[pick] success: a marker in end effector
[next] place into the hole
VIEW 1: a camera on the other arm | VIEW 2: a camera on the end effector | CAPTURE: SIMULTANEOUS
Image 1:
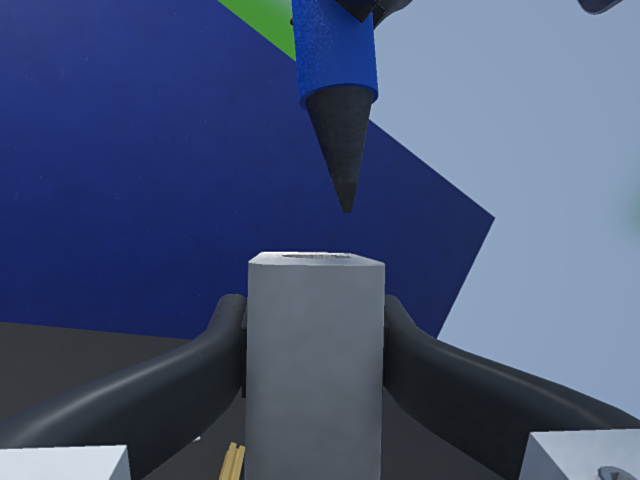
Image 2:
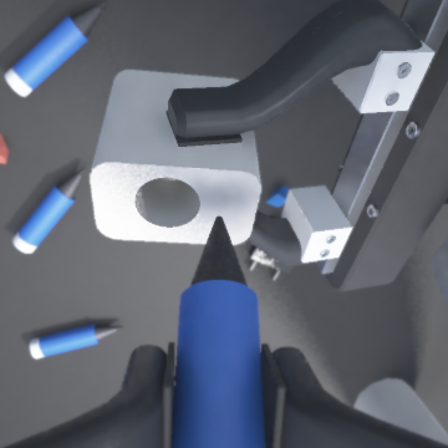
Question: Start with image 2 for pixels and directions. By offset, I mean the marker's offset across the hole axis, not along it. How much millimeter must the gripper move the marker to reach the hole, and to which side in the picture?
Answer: 15 mm to the left
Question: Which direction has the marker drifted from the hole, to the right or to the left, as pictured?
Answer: It has drifted to the right.
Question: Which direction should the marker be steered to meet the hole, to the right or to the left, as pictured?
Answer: It should be steered to the left.
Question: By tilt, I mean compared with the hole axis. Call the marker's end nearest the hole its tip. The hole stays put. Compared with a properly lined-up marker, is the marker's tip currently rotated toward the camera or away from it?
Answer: The tip is rotated 6° toward the camera.
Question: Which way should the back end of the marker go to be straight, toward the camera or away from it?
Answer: Toward the camera, by 6°.
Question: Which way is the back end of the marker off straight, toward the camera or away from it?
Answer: Away from the camera, by 6°.
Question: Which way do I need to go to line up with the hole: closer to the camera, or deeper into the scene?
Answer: Deeper into the scene.
